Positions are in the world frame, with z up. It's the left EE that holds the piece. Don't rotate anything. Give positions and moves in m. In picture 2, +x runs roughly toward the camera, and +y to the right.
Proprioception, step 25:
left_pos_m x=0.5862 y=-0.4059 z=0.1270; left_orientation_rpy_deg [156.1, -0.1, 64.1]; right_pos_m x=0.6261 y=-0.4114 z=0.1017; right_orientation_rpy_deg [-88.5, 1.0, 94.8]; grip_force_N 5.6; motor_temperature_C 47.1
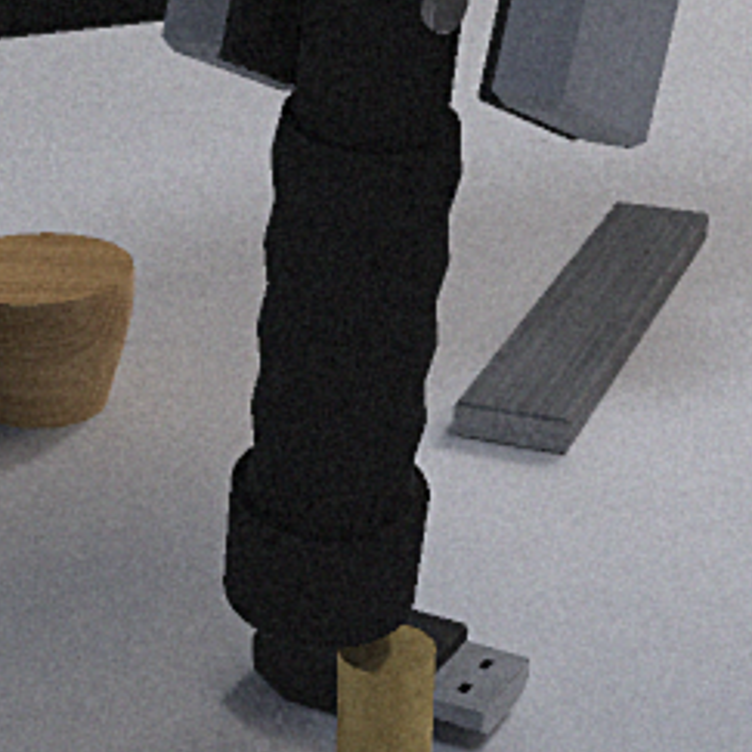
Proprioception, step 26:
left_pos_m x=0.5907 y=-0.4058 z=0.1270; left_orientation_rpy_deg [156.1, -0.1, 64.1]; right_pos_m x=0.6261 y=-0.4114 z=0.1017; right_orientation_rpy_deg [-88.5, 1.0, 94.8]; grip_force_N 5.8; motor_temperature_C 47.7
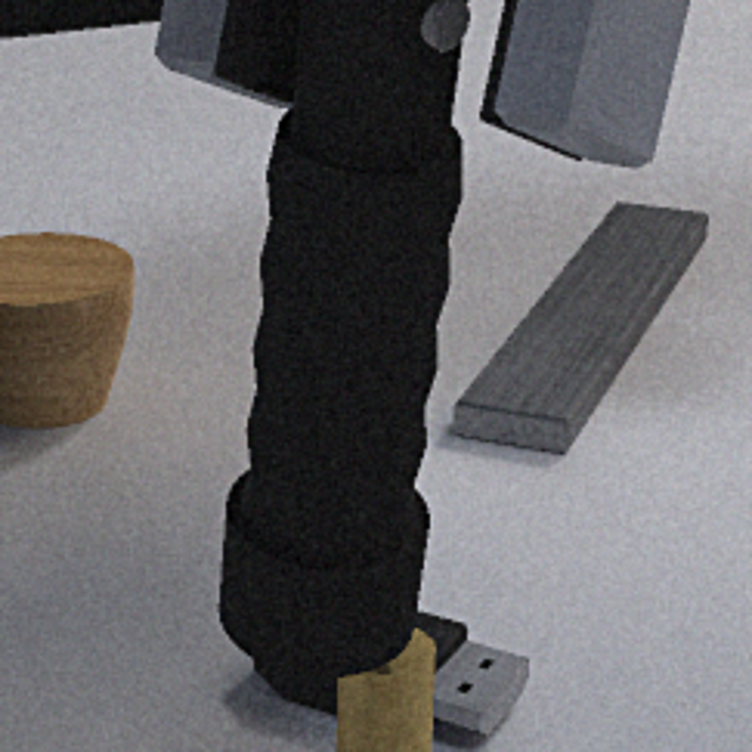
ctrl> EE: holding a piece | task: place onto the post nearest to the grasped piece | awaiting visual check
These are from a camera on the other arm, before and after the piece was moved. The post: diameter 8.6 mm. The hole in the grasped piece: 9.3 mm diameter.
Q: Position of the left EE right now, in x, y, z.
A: x=0.5907 y=-0.4058 z=0.1270
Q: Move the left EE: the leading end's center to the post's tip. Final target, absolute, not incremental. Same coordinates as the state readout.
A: x=0.5892 y=-0.3998 z=0.1232
